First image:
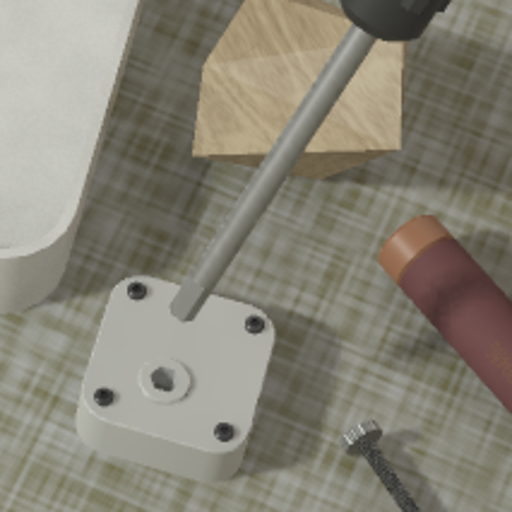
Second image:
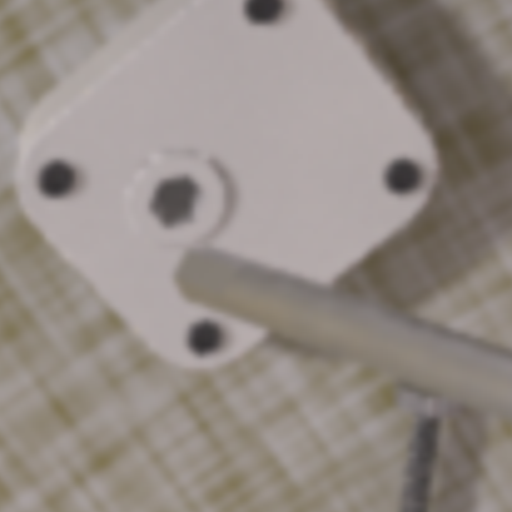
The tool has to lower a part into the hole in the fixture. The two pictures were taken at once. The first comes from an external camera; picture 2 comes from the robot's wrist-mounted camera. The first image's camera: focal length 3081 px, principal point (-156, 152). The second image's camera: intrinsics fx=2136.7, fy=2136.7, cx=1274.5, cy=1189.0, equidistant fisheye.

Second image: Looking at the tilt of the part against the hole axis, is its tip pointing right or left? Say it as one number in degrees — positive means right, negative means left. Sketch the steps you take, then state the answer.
Tip at (194, 272)
30 mm back along its center line: (372, 335)
If it were straight, that would be at (213, 386)
The difference has a component of 166.8 px right
At about 10.7 px/mm, that's 166.8 / 10.7 = 15.6 mm
Its back end leans asin(15.6 / 30) = 31° that way, so its tip points left
So: -31
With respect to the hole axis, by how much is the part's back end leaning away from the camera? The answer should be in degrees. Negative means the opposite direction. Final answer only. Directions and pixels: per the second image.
1
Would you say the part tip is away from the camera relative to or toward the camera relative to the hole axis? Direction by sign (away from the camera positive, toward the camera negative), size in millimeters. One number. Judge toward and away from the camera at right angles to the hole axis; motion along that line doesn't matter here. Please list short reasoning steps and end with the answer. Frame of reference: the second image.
The second image: tip at (194, 272), hole at (177, 201)
The first image: tip at (180, 314), hole at (164, 379)
Let g be the gap along the axis, d the offset away from the second image's camera, and s the offset to the right in the second image
s ≈ 0.7 mm
In the second image it looks 7.7 mm out along the axis: 0.33 g + 0.94 d = 7.7
In the first image it looks 14.2 mm out along the axis: 0.54 g - 0.46 d + 0.71 s = 14.2
Solving: g = 24.9 mm, d = -0.6 mm
So: -0.6
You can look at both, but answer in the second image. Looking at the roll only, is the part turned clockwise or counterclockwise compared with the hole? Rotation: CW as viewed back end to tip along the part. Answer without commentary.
clockwise
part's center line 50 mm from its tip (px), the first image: (296, 136)
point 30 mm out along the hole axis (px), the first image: (182, 305)
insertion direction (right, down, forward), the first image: [-0.04, 0.59, 0.81]
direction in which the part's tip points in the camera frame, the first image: [-0.43, 0.76, 0.48]
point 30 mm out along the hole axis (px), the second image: (191, 295)
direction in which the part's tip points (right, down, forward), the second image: [-0.85, -0.45, 0.27]
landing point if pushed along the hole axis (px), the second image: (182, 196)
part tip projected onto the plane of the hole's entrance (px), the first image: (165, 375)
